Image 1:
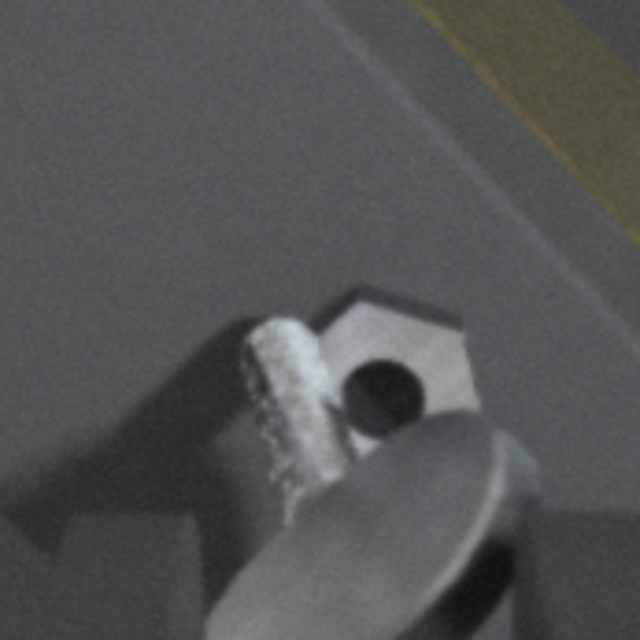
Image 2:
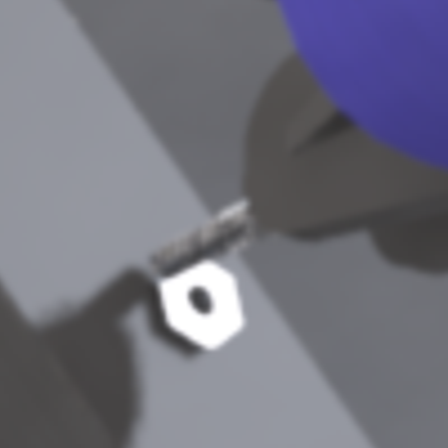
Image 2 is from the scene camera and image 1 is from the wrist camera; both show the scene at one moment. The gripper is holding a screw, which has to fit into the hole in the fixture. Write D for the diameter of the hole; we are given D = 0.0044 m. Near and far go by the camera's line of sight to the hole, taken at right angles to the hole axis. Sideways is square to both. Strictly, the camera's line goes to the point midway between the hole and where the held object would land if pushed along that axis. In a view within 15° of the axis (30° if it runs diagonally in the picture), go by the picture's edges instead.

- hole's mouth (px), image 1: [382, 400]
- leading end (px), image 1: [279, 354]
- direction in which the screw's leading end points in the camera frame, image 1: [-0.12, -0.16, 0.98]
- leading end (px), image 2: [163, 266]
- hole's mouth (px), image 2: [201, 300]
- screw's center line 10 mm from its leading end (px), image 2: [228, 233]
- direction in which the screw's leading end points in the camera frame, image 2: [-0.68, 0.27, 0.68]
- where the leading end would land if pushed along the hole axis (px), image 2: [161, 268]
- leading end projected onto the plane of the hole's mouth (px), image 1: [279, 351]

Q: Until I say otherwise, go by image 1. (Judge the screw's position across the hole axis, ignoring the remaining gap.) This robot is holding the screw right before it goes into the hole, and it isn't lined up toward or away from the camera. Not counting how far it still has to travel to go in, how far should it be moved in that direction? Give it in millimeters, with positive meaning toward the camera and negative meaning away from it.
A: -3 mm

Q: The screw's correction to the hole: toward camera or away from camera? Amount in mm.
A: Away from camera, 3 mm.

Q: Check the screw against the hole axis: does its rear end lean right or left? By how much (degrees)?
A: right, 9°

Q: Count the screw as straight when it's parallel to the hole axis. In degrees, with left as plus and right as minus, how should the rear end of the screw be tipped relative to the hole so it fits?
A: +9°

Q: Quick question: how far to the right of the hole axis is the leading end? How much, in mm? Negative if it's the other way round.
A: -5

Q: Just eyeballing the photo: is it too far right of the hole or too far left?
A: It's too far left.

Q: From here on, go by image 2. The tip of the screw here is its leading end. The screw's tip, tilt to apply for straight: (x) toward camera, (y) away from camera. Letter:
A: y

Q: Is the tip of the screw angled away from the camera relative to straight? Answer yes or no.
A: no
